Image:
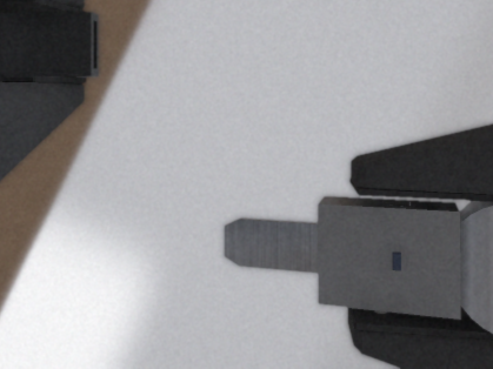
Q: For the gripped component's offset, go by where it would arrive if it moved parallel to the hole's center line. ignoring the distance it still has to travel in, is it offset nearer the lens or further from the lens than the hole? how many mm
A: further from the lens, 3 mm
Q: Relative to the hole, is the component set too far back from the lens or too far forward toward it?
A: Too far back from the lens, 3 mm.
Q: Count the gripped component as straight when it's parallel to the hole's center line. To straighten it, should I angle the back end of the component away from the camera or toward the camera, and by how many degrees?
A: Away from the camera, 9 degrees
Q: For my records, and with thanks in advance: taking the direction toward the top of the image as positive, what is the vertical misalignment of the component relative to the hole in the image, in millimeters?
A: -32 mm
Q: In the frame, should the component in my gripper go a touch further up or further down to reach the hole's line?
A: up
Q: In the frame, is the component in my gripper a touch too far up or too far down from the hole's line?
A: down
